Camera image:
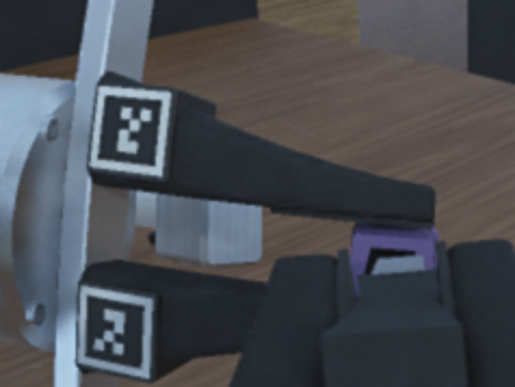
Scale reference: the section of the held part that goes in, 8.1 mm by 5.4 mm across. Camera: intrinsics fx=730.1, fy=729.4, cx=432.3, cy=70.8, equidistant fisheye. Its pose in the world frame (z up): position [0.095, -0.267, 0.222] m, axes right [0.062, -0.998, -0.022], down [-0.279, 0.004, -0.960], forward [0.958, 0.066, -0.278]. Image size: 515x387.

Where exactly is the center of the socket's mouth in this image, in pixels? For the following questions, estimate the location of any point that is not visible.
(391, 268)
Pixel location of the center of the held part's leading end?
(401, 275)
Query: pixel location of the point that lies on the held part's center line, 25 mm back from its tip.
(399, 301)
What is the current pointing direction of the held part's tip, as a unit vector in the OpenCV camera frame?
[-0.03, 0.16, 0.99]
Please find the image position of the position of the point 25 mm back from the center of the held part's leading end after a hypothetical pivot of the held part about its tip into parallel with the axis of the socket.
(399, 301)
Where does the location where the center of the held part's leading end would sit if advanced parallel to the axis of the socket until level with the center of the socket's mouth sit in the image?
(402, 265)
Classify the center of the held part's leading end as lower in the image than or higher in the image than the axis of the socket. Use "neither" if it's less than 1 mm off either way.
neither
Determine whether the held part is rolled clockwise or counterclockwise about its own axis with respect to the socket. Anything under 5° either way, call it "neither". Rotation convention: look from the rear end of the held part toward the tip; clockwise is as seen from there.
counterclockwise
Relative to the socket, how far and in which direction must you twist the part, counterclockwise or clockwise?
Twist it 10° clockwise.
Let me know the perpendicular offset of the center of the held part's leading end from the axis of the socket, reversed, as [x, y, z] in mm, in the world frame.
[-0.4, 1.9, -0.4]
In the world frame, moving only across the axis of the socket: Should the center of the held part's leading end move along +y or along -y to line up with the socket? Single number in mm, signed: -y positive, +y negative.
-1.9
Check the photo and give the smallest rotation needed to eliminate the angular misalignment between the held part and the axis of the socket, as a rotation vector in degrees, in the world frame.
[0, 0, 0]
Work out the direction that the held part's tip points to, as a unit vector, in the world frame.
[0.90, 0.10, -0.43]
